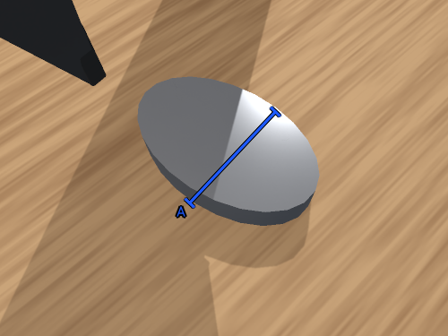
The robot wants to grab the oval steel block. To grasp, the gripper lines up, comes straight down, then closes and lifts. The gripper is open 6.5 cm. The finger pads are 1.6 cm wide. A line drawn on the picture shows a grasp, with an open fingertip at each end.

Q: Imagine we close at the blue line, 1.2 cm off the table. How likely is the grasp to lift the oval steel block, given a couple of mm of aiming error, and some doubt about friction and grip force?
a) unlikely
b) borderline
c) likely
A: c
